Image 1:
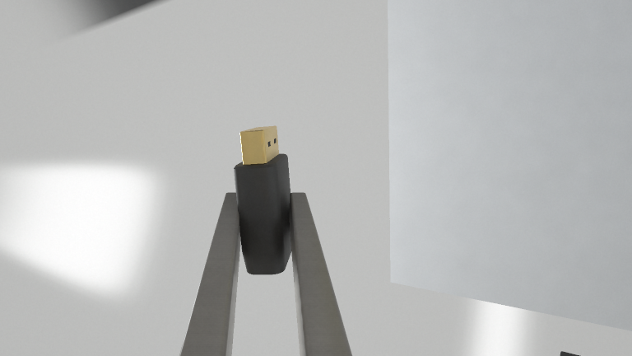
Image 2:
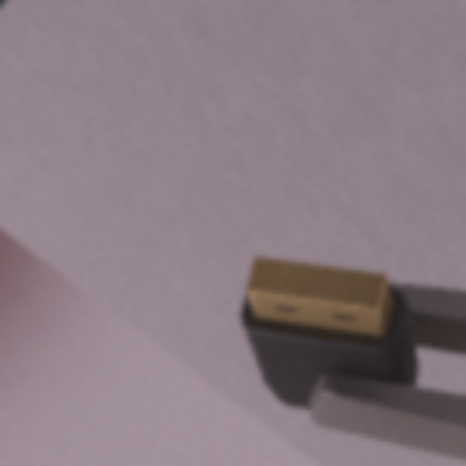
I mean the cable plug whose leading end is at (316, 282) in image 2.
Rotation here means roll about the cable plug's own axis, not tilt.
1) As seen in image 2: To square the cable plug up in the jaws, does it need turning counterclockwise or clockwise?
Counterclockwise
